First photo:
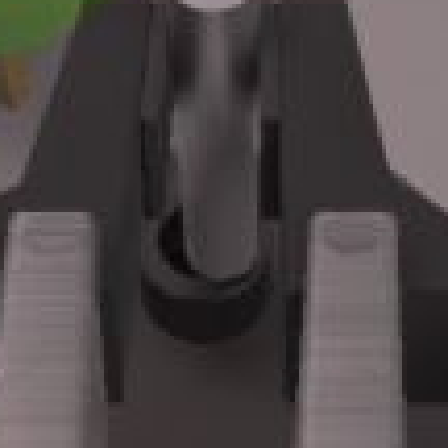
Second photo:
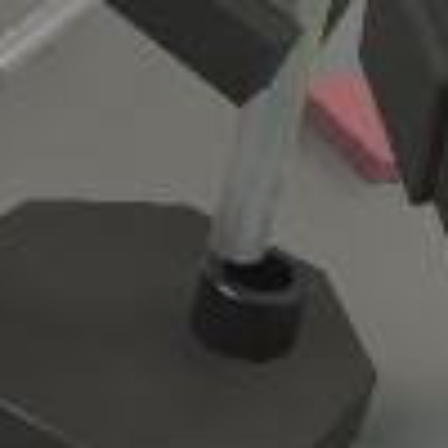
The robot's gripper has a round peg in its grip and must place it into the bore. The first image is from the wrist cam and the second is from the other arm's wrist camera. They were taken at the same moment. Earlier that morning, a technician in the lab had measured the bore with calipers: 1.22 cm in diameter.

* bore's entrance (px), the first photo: (203, 238)
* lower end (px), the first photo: (221, 247)
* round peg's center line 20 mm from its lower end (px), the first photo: (218, 156)
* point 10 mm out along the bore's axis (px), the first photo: (201, 196)
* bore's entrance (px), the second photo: (258, 270)
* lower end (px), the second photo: (236, 246)
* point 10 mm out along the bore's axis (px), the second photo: (272, 219)
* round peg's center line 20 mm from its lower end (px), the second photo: (263, 141)
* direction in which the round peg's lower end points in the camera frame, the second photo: [-0.13, 0.89, 0.43]
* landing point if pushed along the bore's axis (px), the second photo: (231, 266)
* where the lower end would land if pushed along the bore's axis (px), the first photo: (221, 263)
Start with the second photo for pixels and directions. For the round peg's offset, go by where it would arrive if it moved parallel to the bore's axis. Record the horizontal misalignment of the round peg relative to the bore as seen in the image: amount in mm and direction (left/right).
4.5 mm left
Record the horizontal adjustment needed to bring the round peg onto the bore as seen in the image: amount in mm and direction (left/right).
4.5 mm right
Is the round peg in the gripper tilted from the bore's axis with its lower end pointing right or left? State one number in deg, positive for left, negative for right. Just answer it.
0
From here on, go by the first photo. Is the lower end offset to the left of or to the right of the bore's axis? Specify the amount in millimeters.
2.3 mm right
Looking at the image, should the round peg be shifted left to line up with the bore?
Yes
